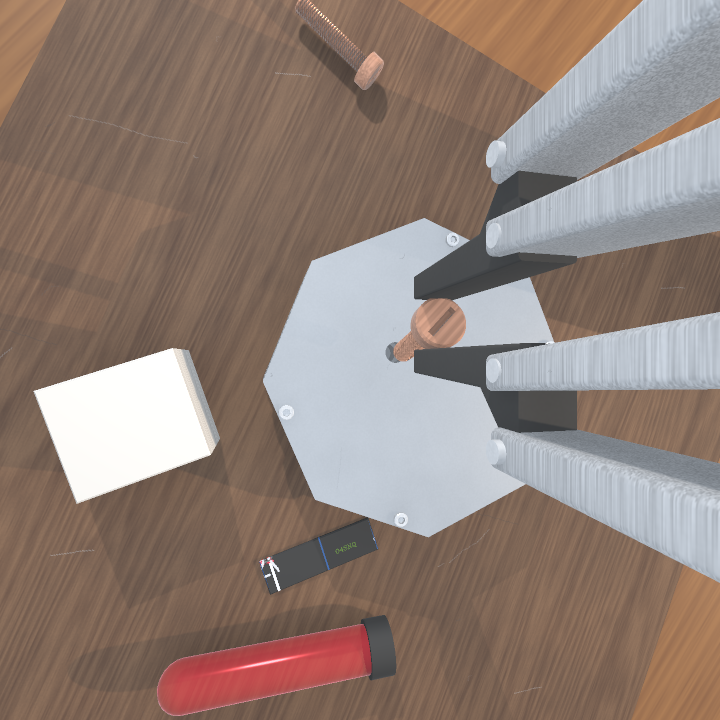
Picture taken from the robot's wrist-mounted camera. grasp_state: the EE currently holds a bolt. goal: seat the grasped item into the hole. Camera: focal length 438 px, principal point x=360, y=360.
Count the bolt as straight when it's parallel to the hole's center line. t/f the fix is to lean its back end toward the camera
false
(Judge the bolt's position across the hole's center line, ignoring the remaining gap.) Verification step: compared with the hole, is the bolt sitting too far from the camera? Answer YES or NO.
NO
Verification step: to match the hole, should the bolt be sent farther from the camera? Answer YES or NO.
YES
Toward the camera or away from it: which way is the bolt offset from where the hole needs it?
Toward
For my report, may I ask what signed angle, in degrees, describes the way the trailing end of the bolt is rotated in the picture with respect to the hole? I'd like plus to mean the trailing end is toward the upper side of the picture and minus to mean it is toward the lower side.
+10°
